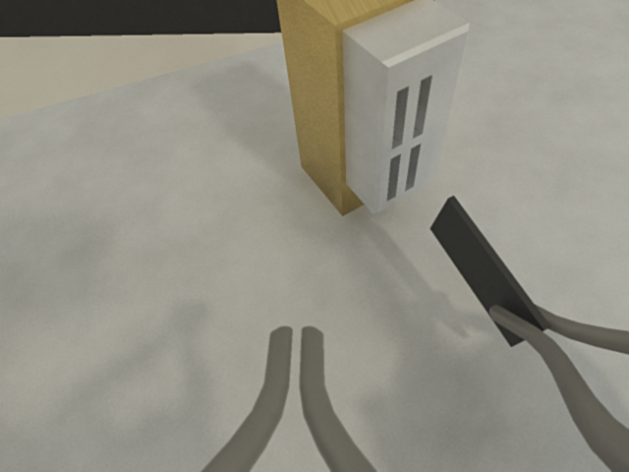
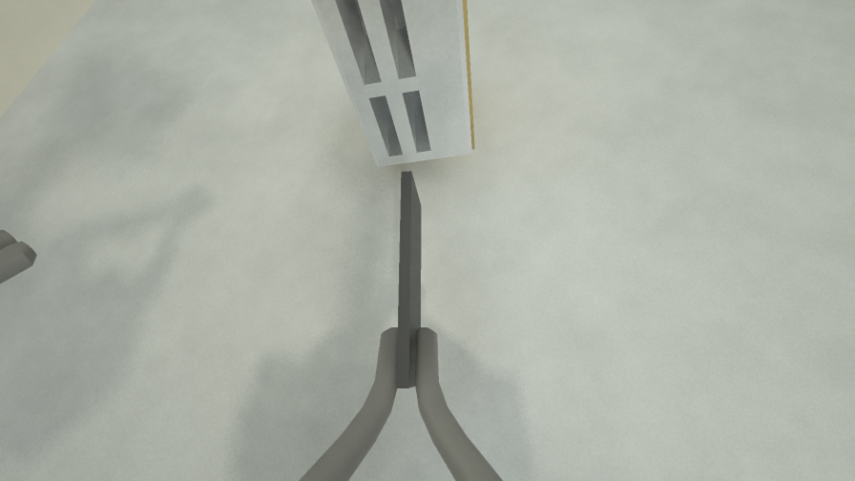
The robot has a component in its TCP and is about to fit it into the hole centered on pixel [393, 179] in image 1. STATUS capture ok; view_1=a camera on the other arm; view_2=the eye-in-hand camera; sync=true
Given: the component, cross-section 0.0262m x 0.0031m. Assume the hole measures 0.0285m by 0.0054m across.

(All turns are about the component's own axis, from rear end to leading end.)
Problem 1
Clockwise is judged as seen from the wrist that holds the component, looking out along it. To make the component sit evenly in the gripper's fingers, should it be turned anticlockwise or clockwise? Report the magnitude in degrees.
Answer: clockwise, 5 degrees

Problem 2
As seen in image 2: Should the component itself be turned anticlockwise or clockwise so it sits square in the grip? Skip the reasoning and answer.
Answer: clockwise

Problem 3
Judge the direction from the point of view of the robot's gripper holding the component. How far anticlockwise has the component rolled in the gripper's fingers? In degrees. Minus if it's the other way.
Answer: 5
